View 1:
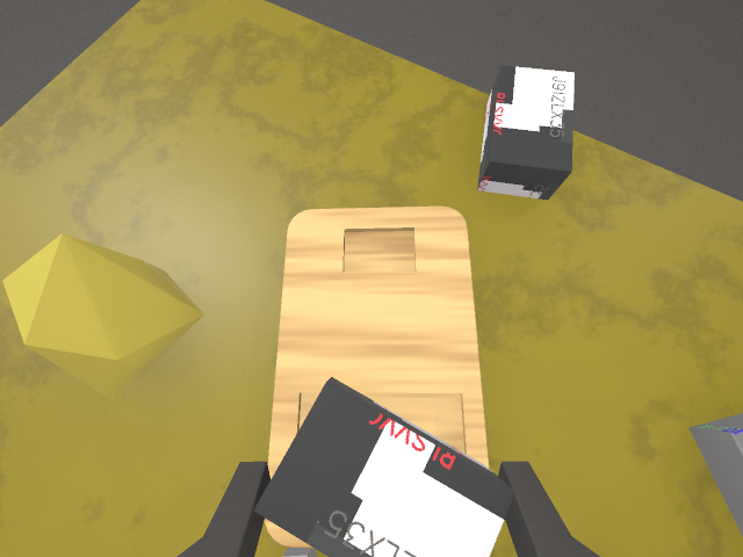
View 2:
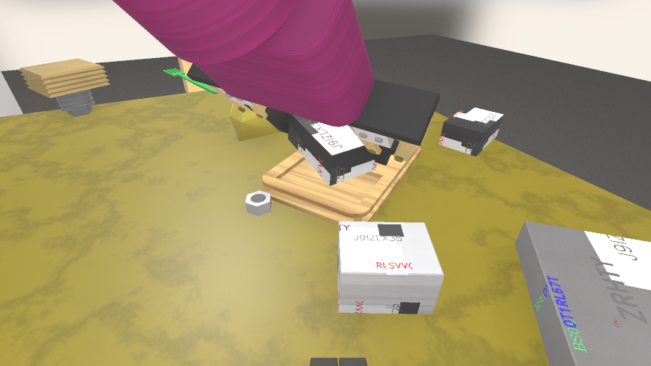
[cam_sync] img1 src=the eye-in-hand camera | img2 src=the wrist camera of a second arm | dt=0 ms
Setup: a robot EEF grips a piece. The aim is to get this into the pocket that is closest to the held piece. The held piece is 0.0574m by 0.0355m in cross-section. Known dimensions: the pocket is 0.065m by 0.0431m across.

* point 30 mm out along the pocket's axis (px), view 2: [330, 138]
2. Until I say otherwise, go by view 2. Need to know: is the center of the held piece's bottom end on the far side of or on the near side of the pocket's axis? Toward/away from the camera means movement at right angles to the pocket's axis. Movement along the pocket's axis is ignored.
near side
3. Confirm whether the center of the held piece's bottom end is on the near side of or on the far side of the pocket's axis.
near side
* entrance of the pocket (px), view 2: [330, 176]
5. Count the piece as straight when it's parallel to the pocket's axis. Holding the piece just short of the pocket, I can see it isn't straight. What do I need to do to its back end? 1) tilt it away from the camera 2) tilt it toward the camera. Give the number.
1
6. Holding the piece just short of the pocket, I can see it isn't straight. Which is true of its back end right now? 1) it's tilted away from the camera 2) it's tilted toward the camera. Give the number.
2
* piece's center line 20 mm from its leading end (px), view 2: [331, 128]
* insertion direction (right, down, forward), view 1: [0.05, 0.29, 0.95]
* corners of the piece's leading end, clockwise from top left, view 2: [288, 139], [330, 128], [375, 169], [329, 186]
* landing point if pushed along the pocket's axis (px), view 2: [329, 178]
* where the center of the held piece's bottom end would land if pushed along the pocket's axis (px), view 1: [381, 458]
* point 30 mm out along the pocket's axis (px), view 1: [377, 470]
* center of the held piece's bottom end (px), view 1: [380, 470]
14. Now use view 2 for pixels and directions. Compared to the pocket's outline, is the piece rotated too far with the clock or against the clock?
with
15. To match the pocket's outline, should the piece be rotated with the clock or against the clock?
against
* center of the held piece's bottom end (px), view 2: [329, 154]
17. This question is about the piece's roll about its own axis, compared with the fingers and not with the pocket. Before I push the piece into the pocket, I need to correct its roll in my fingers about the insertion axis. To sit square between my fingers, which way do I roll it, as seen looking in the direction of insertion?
Counterclockwise
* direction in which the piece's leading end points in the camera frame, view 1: [-0.05, 0.20, 0.98]
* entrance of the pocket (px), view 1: [380, 452]
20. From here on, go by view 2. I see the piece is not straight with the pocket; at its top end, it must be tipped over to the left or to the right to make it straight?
It must be tipped to the left.
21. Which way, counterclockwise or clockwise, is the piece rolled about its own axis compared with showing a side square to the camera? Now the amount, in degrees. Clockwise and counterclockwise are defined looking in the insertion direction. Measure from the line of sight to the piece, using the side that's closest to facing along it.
counterclockwise, 34 deg
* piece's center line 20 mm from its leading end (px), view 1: [386, 496]
